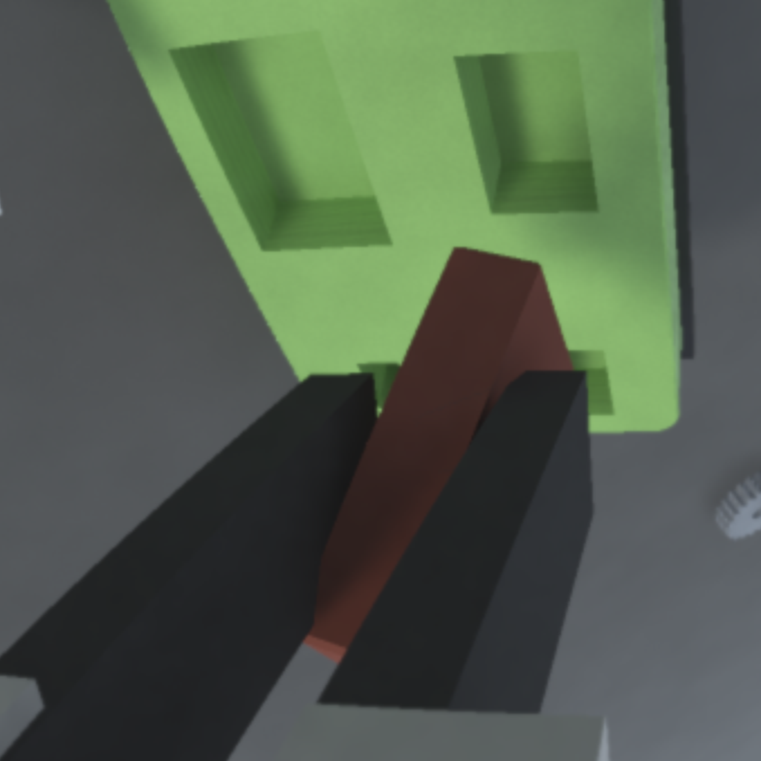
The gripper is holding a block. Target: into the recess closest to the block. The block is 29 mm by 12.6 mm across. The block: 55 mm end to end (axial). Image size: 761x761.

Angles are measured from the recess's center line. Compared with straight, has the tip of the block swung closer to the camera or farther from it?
closer

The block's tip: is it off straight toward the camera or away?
Toward, by 12°.

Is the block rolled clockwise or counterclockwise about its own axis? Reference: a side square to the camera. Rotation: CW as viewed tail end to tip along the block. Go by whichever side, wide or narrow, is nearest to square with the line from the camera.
Counterclockwise

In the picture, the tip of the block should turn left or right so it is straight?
left

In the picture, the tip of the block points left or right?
right

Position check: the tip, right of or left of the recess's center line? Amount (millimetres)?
2.5 mm right

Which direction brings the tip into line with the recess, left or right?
Left

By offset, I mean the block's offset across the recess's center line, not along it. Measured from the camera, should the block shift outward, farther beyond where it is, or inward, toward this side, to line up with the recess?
Inward
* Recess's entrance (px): (530, 138)
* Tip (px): (519, 306)
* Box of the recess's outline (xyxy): [453, 50, 598, 214]
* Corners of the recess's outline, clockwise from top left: (453, 56), (577, 50), (598, 211), (491, 214)
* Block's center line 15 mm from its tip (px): (482, 399)
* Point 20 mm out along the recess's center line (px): (514, 229)
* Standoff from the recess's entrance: 33.8 mm
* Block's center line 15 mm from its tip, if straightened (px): (507, 395)
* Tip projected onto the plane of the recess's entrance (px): (545, 144)
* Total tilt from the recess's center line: 17°
